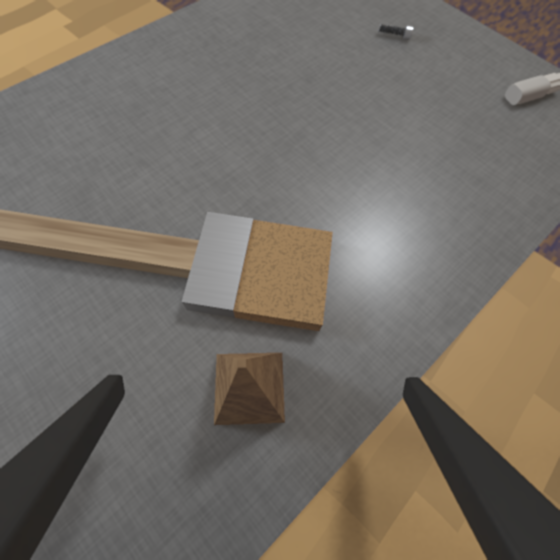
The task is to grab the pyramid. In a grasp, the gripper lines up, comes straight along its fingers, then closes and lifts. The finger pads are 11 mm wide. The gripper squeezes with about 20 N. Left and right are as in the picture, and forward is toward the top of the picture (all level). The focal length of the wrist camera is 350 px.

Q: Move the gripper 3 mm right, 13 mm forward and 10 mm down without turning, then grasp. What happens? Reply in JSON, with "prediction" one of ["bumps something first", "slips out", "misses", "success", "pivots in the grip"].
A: {"prediction": "success"}

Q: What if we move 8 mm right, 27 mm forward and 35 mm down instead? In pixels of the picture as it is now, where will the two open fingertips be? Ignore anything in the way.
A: (175, 337) and (386, 339)

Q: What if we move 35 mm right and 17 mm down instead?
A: (222, 390) and (470, 391)

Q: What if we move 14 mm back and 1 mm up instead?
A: (116, 423) and (409, 425)

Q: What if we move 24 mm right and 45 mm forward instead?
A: (200, 276) and (443, 280)

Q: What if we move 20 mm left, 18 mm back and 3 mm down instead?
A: (61, 437) and (353, 438)

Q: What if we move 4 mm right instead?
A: (134, 384) and (414, 386)

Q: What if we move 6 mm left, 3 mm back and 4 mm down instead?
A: (110, 392) and (386, 394)
